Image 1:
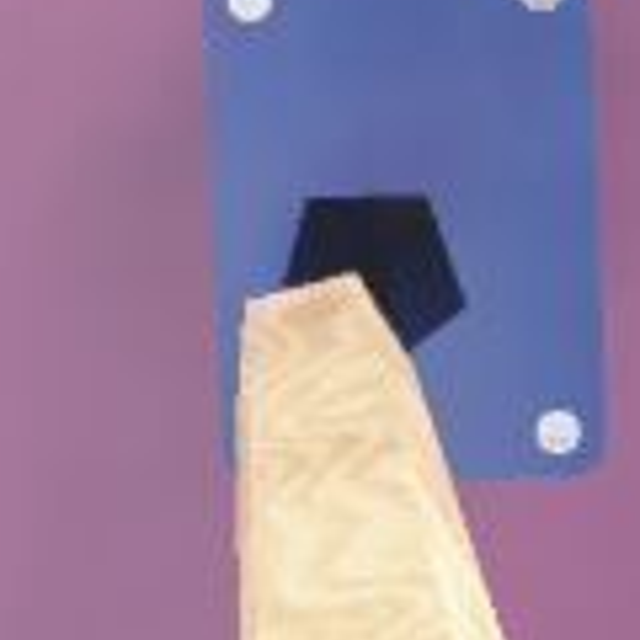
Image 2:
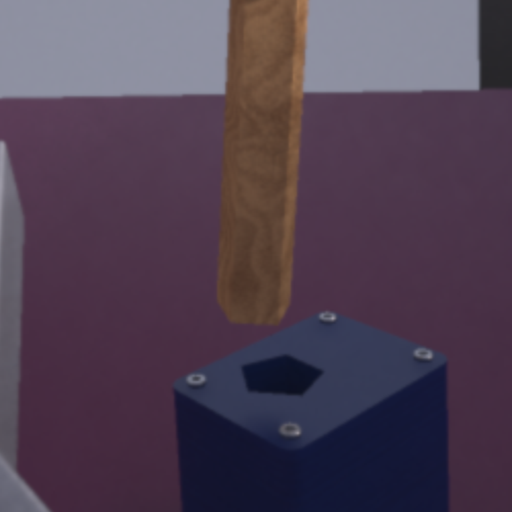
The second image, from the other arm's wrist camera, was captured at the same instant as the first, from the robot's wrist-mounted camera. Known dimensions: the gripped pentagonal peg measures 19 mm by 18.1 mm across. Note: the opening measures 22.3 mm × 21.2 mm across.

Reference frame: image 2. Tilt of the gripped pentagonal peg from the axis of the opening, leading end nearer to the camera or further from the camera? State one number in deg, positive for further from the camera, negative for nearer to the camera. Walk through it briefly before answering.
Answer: Leading end at (253, 308)
50 mm back along its center line: (263, 122)
If it were straight, that would be at (243, 118)
The difference has a component of 3.4 px nearer to the camera
At about 0.94 px/mm, that's 3.4 / 0.94 = 3.6 mm
Its tail end leans asin(3.6 / 50) = 4° that way, so its leading end points further from the camera
Answer: 4
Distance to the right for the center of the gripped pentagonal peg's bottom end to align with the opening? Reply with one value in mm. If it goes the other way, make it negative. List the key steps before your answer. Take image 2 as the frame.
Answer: Leading end at (253, 308), opening at (280, 375)
Gap along the axis ≈ 18.4 mm
Pushed straight in, it lands at (256, 374)
Its miss has a component of 23.2 px to the left
Scale that way ≈ 3.86 px/mm
Offset = 23.2 / 3.86 = 6.0 mm
Answer: 6.0
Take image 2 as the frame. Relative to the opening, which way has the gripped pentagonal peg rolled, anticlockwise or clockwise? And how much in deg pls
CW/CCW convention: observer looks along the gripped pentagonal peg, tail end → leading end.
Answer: Anticlockwise, 11 degrees
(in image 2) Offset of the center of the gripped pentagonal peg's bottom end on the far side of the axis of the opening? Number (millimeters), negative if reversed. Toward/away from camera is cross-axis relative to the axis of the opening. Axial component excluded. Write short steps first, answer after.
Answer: Image 2: leading end at (253, 308), opening at (280, 375)
Image 1: leading end at (318, 361), opening at (369, 278)
Let g be the gap along the axis, d the offset away from image 2's camera, and s the offset to the right in image 2
s ≈ -6.0 mm
In image 2 it looks 16.5 mm out along the axis: 0.88 g + 0.47 d + 0.01 s = 16.5
In image 1 it looks -3.8 mm across the axis (right is positive): -0.85 d + 0.52 s = -3.8
Solving: g = 18.4 mm, d = 0.8 mm
Answer: 0.8
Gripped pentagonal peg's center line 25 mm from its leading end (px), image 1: (330, 438)
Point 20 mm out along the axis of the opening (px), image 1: (360, 328)
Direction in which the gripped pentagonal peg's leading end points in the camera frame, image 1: [-0.08, -0.01, 1.00]
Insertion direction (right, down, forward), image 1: [0.04, -0.03, 1.00]
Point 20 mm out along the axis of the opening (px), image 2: (276, 302)
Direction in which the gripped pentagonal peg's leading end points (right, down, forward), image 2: [-0.03, 0.97, 0.24]
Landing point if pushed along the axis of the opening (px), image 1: (330, 312)
